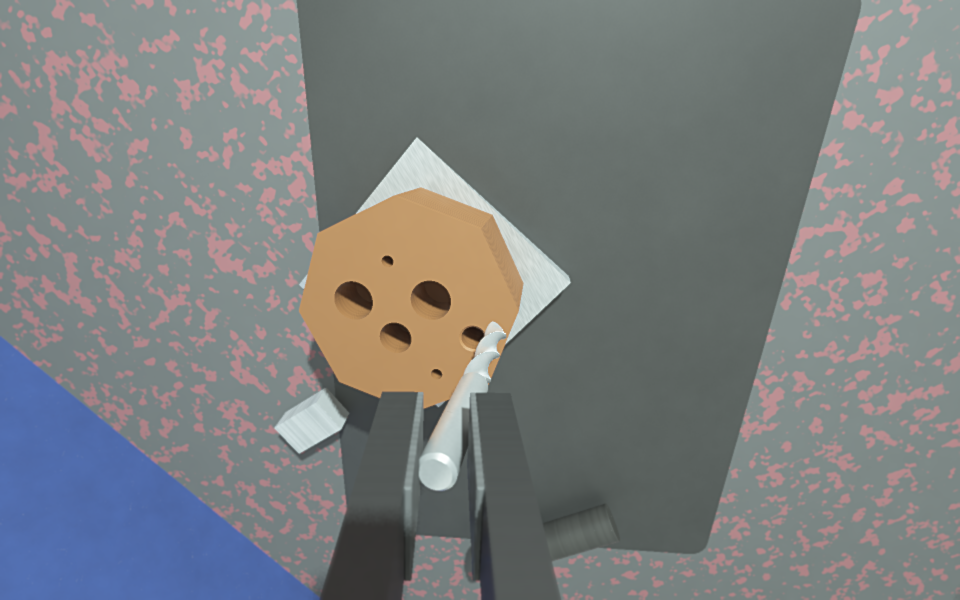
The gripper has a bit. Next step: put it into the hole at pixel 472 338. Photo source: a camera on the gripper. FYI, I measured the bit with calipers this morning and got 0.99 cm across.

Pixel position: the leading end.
(497, 330)

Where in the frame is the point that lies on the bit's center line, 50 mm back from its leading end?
(479, 371)

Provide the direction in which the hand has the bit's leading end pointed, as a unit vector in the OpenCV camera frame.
[0.17, -0.22, 0.96]

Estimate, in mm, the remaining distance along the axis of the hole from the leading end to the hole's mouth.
15 mm

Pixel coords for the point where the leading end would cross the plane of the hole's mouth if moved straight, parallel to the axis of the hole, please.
(500, 319)

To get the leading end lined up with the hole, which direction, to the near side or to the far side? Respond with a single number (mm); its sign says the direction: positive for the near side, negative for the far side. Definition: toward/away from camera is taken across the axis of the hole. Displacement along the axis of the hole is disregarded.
-15

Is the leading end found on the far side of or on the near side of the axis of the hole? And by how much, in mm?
near side, 15 mm

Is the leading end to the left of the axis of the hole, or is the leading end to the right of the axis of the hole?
right

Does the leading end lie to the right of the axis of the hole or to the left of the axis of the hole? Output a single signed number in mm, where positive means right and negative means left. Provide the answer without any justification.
10

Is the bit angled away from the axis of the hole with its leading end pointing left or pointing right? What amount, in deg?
right, 2.8°

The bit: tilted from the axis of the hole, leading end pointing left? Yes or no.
no

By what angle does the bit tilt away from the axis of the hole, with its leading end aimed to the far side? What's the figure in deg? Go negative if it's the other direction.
3.7
